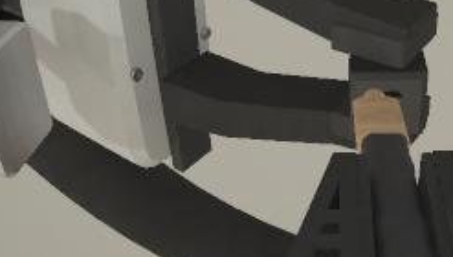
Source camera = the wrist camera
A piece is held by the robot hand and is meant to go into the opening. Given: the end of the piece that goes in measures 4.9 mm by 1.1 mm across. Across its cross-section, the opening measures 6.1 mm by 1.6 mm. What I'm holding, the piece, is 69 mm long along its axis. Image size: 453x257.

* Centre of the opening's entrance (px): (390, 94)
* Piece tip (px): (373, 89)
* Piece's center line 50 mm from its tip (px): (397, 221)
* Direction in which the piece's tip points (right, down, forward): [-0.01, -0.28, 0.96]
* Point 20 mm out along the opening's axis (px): (398, 144)
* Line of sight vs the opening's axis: 33°
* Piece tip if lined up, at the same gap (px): (395, 122)
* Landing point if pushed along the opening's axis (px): (370, 62)
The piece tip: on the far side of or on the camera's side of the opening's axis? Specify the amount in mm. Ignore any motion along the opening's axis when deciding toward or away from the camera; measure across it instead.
Camera's side, 9.4 mm
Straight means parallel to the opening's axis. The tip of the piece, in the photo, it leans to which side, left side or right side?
left
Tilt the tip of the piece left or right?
Right
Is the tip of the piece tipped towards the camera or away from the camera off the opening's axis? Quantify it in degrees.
Away, 10°
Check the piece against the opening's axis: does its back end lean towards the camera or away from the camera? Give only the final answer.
Towards
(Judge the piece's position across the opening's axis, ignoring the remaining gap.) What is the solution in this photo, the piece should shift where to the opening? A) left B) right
B
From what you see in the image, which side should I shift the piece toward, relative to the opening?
The right
